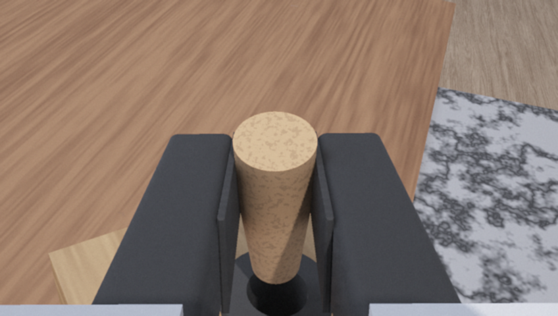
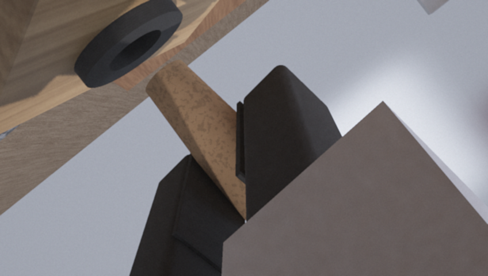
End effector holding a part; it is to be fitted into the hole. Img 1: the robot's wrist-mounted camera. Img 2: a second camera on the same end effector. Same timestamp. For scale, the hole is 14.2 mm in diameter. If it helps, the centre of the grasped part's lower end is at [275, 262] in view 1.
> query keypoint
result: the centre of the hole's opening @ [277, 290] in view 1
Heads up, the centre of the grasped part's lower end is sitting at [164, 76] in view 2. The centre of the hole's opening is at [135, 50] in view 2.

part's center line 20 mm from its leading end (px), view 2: [223, 143]
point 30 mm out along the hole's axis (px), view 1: [292, 194]
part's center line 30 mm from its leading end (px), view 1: [275, 170]
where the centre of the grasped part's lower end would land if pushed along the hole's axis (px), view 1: [272, 286]
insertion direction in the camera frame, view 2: [-0.62, -0.79, 0.00]
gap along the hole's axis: 8.3 mm

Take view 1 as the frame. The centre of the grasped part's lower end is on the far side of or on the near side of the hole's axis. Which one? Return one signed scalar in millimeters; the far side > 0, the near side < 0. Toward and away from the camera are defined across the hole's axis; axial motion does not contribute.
1.0

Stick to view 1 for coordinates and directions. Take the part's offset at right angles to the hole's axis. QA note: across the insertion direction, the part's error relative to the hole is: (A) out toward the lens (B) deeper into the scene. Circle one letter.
B
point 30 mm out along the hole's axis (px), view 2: [219, 158]

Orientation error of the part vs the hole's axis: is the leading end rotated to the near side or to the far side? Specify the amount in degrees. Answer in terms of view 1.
far side, 8°

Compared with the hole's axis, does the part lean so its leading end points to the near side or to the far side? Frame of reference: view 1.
far side

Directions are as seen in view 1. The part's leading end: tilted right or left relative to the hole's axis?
right
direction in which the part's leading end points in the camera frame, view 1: [0.01, 0.68, 0.73]
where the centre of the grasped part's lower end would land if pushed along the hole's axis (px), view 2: [141, 47]

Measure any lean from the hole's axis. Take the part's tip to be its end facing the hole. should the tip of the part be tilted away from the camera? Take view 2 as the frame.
no

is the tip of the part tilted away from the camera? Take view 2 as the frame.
yes
